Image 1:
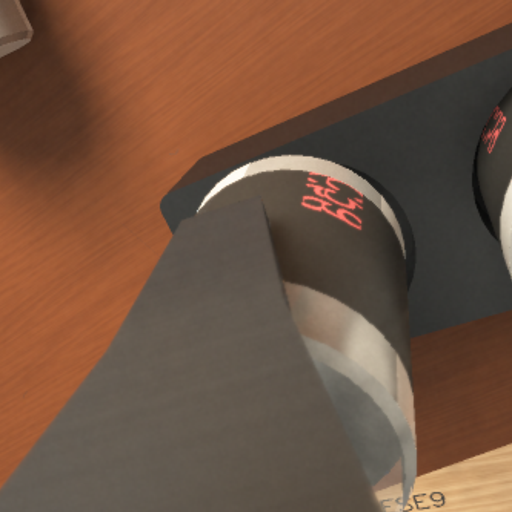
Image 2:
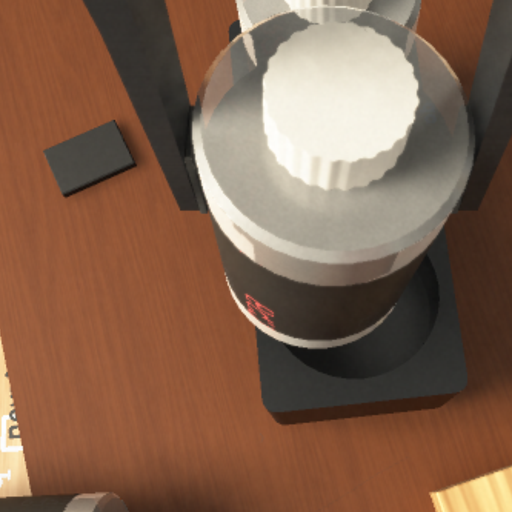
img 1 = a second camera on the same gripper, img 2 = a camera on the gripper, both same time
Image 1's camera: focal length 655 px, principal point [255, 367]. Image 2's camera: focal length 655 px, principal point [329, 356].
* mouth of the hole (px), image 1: [314, 260]
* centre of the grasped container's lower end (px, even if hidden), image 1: [295, 259]
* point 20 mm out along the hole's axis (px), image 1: [307, 285]
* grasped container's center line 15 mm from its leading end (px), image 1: [289, 285]
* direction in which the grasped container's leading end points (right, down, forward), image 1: [0.16, -0.59, 0.79]
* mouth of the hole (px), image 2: [353, 294]
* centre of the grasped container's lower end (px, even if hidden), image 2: [316, 261]
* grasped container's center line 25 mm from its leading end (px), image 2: [320, 232]
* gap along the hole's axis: 32.5 mm
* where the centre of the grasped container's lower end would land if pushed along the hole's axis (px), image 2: [317, 290]
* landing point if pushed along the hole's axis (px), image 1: [307, 220]

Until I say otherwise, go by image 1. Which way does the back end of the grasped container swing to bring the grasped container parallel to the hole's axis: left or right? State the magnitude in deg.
2 degrees left

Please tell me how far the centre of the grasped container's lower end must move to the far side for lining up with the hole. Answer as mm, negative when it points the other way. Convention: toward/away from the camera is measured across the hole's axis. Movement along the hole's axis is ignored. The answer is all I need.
12.7

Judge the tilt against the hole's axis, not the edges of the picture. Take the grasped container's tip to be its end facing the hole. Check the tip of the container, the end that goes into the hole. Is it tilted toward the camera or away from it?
Toward the camera

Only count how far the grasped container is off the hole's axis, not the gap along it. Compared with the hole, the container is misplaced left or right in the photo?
Left

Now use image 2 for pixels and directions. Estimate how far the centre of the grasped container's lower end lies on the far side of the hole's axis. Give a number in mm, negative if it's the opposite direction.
1.1
